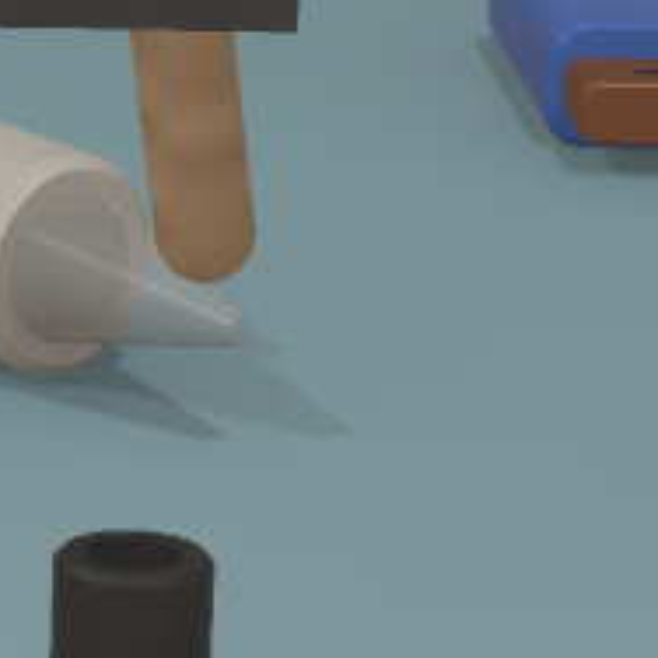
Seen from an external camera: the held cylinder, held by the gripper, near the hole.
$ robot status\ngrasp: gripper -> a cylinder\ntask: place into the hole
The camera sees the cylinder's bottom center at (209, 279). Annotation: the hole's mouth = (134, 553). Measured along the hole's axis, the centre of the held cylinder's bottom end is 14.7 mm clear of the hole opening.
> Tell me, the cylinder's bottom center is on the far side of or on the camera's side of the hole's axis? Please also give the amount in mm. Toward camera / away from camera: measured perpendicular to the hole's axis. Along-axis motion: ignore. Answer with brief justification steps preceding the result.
Bottom at (209, 279), hole at (134, 553)
Gap along the axis ≈ 14.7 mm
Pushed straight in, it lands at (198, 553)
Its miss has a component of 2.6 px away from the camera
Scale that way ≈ 6.39 px/mm
Offset = 2.6 / 6.39 = 0.4 mm
Answer: Far side, 0.4 mm

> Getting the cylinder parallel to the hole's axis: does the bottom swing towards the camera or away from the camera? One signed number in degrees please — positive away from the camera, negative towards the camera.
-4

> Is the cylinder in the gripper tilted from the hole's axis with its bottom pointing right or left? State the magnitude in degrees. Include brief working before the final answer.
Bottom at (209, 279)
10 mm back along its center line: (188, 90)
If it were straight, that would be at (217, 86)
The difference has a component of 29.1 px left
At about 20.25 px/mm, that's 29.1 / 20.25 = 1.4 mm
Its top leans asin(1.4 / 10) = 8° that way, so its bottom points right
Answer: Right, 8°

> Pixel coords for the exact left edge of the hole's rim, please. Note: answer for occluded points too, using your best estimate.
(82, 551)

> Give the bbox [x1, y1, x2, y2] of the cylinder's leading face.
[186, 270, 232, 287]

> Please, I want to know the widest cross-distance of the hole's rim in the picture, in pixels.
105 px

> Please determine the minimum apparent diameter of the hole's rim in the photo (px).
34 px

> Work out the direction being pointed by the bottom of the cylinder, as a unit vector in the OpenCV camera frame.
[0.05, 0.89, 0.45]

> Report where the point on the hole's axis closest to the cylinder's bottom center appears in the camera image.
(144, 278)
